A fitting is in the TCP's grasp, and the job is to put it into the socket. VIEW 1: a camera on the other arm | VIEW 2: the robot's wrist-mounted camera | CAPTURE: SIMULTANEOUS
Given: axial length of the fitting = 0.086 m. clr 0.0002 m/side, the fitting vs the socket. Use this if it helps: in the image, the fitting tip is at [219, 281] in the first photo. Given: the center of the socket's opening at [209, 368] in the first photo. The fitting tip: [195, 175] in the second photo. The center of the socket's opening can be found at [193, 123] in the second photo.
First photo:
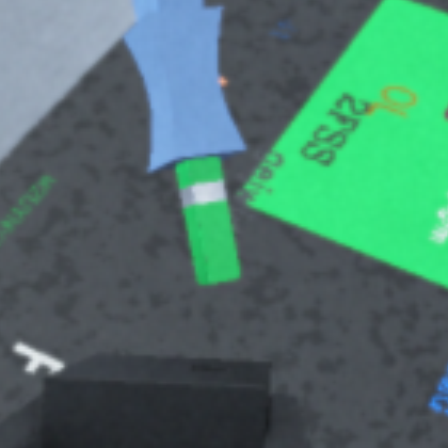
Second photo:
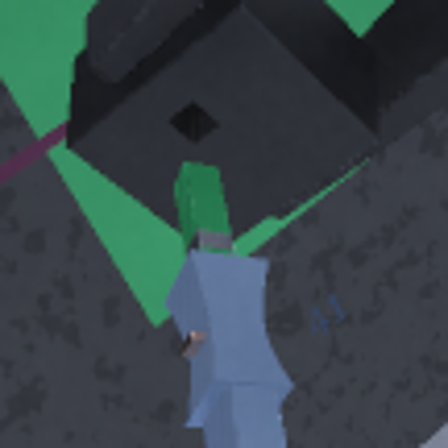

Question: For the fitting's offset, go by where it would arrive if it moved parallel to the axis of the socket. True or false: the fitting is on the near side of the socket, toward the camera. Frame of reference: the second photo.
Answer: True
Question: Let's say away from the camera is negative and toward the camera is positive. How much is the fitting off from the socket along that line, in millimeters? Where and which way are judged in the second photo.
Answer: +2 mm
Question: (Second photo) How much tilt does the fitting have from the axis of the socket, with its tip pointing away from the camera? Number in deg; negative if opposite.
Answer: -8
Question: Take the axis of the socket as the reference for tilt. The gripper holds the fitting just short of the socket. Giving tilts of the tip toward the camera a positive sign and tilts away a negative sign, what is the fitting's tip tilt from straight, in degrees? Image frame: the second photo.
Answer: +8°
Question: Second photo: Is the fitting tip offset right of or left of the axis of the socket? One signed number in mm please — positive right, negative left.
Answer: 0
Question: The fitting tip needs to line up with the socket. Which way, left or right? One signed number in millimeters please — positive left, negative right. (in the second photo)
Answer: 0
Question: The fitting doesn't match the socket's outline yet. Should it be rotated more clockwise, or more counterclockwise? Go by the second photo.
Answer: It should be rotated more clockwise.
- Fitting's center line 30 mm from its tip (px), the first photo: [174, 38]
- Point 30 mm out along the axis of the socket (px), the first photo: [218, 132]
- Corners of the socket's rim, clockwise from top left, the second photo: [166, 121], [193, 100], [220, 124], [194, 144]
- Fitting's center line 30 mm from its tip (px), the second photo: [235, 392]
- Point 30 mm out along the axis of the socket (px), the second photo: [187, 303]
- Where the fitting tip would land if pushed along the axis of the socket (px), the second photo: [197, 110]
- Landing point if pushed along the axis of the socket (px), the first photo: [216, 370]
